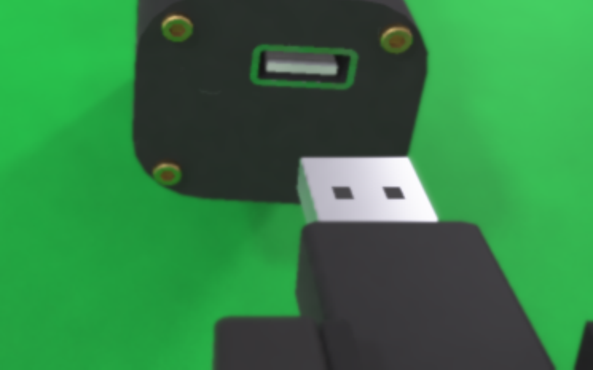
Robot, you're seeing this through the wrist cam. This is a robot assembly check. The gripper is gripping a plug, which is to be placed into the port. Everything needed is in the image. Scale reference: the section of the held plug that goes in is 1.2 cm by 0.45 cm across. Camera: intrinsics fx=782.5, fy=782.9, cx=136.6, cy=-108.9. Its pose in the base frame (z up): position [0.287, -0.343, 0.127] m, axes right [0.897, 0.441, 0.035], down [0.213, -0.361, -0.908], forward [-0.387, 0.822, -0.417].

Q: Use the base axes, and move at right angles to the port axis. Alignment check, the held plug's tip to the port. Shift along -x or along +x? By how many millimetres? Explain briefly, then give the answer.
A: Move right ≈ -2.4 mm, along [0.86, 0.38, 0.33]
Move to the far side ≈ 1.5 mm, along [0.30, 0.13, -0.94]
x: -2.4 × 0.86 + 1.5 × 0.3 = -1.6 mm
Final answer: -x, 1.6 mm
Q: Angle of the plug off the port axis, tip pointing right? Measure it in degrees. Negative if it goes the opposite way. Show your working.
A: Tip at (352,173)
20 mm back along its center line: (411,330)
If it were straight, that would be at (399,341)
The difference has a component of 14.0 px right
At about 11.66 px/mm, that's 14.0 / 11.66 = 1.2 mm
Its tail end leans asin(1.2 / 20) = 3° that way, so its tip points left
Final answer: -3
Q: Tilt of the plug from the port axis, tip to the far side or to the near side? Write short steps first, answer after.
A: Tip at (352,173)
20 mm back along its center line: (411,330)
If it were straight, that would be at (399,341)
The difference has a component of 9.3 px to the near side
At about 7.69 px/mm, that's 9.3 / 7.69 = 1.2 mm
Its tail end leans asin(1.2 / 20) = 3° that way, so its tip points to the far side
Final answer: Far side
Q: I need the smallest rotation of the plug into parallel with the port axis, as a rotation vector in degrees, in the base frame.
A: [4, 2, -2]
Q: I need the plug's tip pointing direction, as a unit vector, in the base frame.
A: [-0.44, 0.90, -0.08]
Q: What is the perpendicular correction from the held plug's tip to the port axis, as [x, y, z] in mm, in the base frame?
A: [-1.7, -0.7, -2.2]
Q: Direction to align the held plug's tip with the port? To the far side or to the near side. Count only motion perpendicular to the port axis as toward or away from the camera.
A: Far side
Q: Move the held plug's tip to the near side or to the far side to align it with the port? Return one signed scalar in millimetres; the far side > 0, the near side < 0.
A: +1.5
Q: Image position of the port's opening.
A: (303,67)
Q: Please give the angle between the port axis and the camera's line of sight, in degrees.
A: 38°
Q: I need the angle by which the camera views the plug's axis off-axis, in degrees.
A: 42°
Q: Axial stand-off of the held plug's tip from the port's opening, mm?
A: 21.8 mm
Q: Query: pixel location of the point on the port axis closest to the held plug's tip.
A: (333,187)
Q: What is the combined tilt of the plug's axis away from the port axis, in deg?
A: 5°
